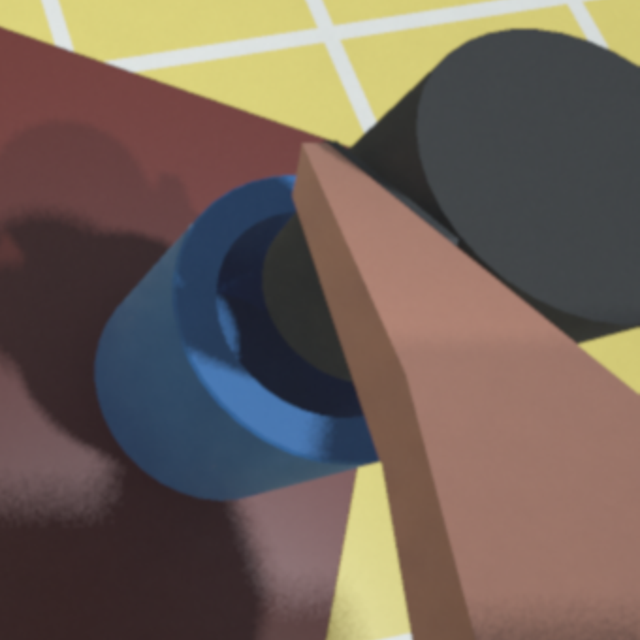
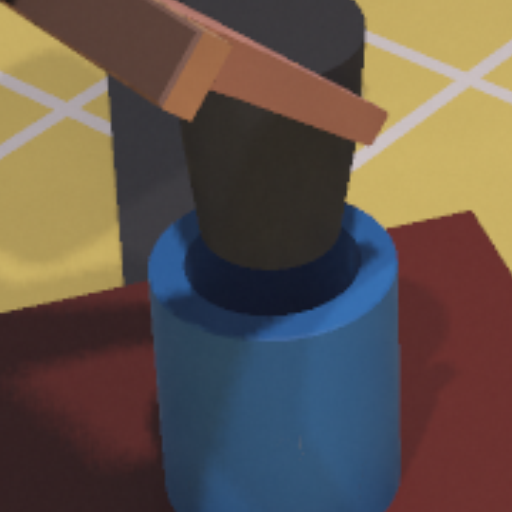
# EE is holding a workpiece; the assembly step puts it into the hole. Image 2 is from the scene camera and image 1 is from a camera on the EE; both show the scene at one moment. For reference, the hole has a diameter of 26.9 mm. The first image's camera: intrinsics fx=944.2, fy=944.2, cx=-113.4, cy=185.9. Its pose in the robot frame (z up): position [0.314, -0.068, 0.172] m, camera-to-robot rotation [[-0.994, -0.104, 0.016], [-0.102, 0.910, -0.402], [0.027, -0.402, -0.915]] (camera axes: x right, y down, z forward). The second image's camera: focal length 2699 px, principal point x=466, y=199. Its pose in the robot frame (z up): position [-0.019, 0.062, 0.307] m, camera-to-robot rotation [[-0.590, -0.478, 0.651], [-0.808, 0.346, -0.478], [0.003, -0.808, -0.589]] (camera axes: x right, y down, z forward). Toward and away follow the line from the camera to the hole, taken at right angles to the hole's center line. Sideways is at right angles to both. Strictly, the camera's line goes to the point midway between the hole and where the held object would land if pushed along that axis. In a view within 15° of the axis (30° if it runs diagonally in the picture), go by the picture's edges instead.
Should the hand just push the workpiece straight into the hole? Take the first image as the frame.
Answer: Not yet. Tilt the workpiece's rear end 3 degrees toward the camera, pivoting on its leading end. Then slide it straight in.
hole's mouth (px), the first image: x=322, y=309
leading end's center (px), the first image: x=349, y=294
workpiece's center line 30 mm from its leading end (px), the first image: x=524, y=195
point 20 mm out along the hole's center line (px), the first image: x=406, y=257
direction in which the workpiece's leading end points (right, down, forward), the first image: [-0.08, 0.40, 0.91]
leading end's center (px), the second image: x=270, y=224
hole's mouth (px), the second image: x=272, y=260
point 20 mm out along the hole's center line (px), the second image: x=267, y=153
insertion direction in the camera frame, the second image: [0.00, 0.81, 0.59]
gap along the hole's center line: 7 mm
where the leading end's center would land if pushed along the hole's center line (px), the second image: x=272, y=261
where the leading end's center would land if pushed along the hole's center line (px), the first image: x=322, y=311
